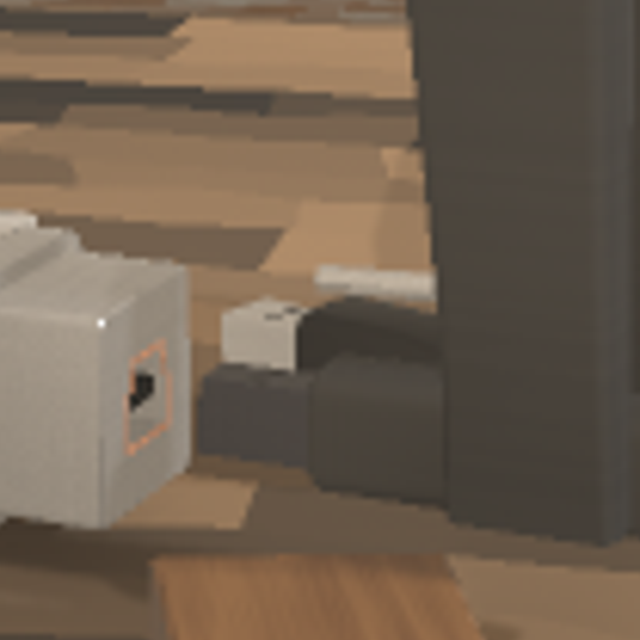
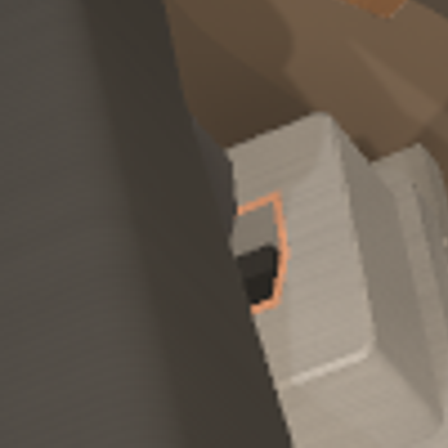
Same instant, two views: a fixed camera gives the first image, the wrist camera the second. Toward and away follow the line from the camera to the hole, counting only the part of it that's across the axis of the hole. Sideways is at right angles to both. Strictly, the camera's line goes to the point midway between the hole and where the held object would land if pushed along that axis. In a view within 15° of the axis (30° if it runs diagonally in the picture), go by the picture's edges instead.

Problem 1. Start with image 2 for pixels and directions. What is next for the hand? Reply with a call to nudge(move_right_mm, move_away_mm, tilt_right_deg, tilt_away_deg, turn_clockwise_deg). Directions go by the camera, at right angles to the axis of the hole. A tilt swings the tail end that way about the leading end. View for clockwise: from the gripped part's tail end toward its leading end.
nudge(0.0, 0.0, 0, 0, 0)
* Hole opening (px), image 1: (147, 395)
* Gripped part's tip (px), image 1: (211, 404)
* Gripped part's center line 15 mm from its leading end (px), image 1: (354, 425)
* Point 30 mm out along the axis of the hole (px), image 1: (435, 436)
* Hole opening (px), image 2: (235, 263)
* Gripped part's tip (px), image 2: (196, 219)
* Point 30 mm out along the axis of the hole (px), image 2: (50, 61)
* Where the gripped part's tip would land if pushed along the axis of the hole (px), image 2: (235, 262)
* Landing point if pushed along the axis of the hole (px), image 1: (147, 395)
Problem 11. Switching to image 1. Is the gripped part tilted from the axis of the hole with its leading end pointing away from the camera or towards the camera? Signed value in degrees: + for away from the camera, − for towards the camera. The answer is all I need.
0
